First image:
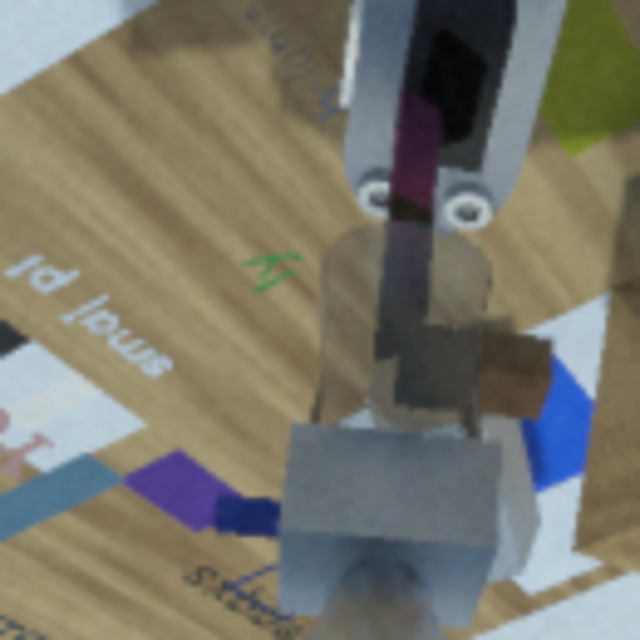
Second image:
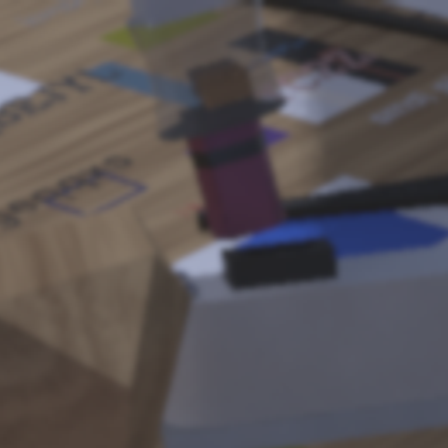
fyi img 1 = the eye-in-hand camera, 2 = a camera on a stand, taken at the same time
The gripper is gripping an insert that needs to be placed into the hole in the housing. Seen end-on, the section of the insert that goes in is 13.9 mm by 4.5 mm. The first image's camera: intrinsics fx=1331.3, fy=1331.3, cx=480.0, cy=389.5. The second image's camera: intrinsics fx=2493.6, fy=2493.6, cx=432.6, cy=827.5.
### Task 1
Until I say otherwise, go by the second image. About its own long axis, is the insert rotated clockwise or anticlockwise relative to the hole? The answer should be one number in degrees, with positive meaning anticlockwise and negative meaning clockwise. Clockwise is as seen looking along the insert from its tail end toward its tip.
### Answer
3
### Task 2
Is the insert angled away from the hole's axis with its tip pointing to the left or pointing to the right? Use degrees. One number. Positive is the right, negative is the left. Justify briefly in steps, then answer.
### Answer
Tip at (252, 232)
30 mm back along its center line: (208, 65)
If it were straight, that would be at (236, 59)
The difference has a component of 28.5 px to the left
At about 5.78 px/mm, that's 28.5 / 5.78 = 4.9 mm
Its tail end leans asin(4.9 / 30) = 9° that way, so its tip points to the right
Answer: 9
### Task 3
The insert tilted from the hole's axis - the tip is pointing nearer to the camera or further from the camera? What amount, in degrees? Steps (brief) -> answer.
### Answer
If it were straight, the insert would be seen about 77° from end-on
It's seen about 75° from end-on
Its tail end leans 77 - 75 = 2° nearer to the camera, so its tip points further from the camera
Answer: 2° further
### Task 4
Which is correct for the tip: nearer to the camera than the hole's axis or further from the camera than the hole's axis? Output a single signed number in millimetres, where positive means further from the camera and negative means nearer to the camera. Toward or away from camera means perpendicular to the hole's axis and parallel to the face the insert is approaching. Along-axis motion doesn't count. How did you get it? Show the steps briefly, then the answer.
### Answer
The second image: tip at (252, 232), hole at (277, 248)
The first image: tip at (415, 136), hole at (450, 96)
Let g be the gap along the axis, d the offset away from the second image's camera, and s the offset to the right in the second image
s ≈ -4.3 mm
In the second image it looks 3.1 mm out along the axis: 0.97 g + 0.22 d = 3.1
In the first image it looks -3.4 mm across the axis (right is positive): -0.96 d + 0.29 s = -3.4
Solving: g = 2.7 mm, d = 2.2 mm
Answer: 2.2
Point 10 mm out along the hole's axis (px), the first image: (447, 158)
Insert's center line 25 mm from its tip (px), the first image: (400, 336)
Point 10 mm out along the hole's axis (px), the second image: (272, 191)
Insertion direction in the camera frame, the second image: [0.06, 0.90, 0.44]
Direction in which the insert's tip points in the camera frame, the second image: [0.22, 0.85, 0.48]
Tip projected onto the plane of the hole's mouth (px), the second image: (253, 247)
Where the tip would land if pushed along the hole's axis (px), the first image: (417, 120)
